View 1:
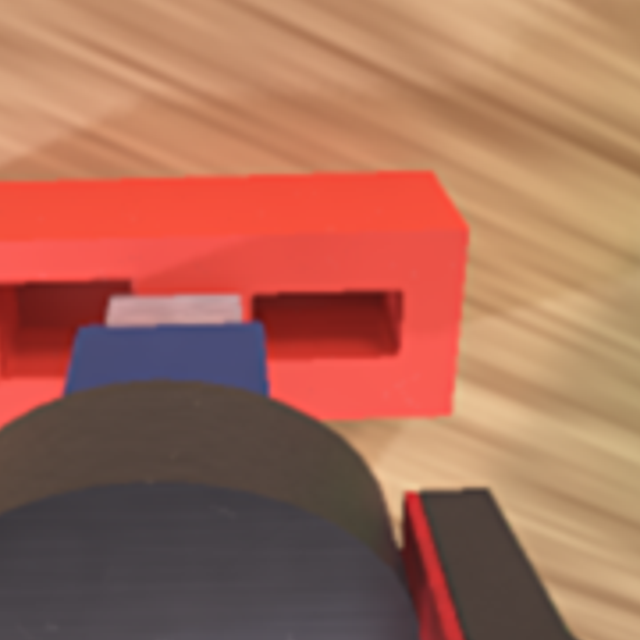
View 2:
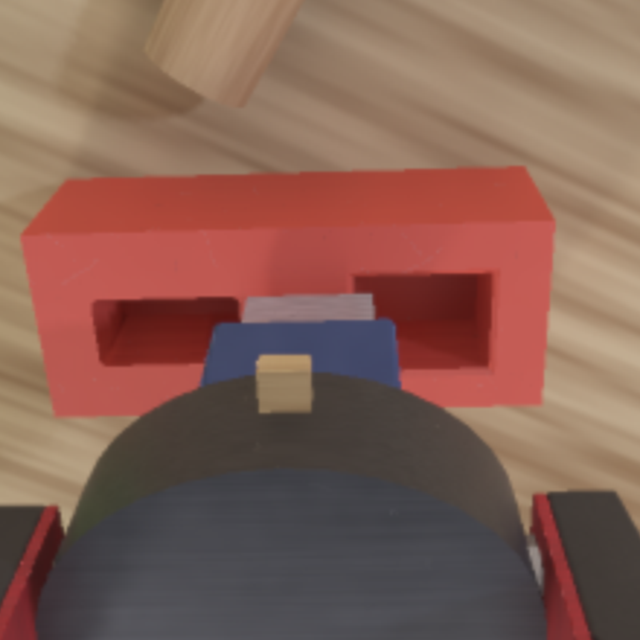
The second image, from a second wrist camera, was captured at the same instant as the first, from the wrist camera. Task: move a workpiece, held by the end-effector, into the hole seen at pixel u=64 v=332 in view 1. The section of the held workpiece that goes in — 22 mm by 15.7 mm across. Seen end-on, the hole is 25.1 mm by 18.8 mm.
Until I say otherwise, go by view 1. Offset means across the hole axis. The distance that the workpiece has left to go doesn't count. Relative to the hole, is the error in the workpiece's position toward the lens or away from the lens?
Toward the lens

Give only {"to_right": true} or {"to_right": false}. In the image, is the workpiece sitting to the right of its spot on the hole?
{"to_right": true}

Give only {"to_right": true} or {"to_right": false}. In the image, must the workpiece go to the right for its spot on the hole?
{"to_right": false}

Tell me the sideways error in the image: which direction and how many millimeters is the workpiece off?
Right, 20 mm
